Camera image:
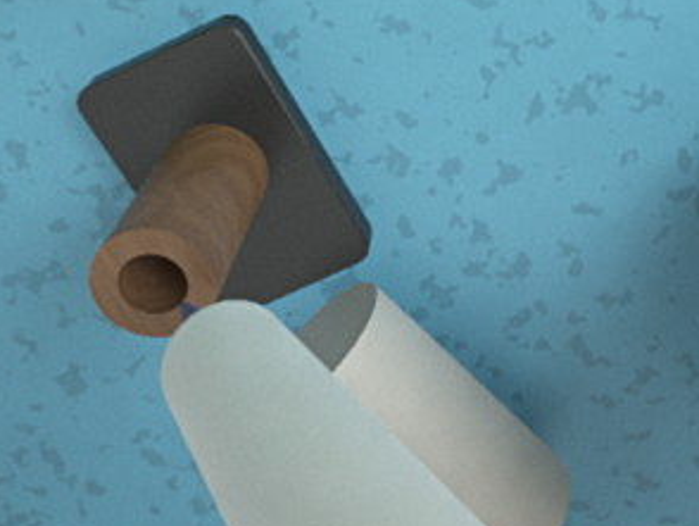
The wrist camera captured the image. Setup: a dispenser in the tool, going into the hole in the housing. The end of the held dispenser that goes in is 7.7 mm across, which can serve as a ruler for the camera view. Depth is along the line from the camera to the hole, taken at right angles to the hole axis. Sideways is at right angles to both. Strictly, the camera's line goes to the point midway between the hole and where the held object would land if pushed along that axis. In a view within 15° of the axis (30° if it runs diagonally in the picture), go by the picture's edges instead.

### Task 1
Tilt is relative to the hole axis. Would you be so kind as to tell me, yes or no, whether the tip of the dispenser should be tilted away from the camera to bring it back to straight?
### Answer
No
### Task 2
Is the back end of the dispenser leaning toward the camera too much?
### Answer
Yes
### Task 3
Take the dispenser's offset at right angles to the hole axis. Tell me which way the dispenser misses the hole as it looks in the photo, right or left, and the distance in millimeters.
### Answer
Right, 5.1 millimeters
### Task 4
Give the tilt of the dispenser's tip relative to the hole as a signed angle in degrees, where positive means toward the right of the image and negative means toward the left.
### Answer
-13.9°
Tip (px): [186, 307]
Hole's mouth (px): [152, 284]
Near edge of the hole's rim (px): [166, 257]
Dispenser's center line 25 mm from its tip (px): [226, 362]
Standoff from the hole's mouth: 2.2 mm
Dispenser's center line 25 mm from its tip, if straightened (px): [119, 446]
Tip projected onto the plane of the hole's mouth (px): [191, 297]
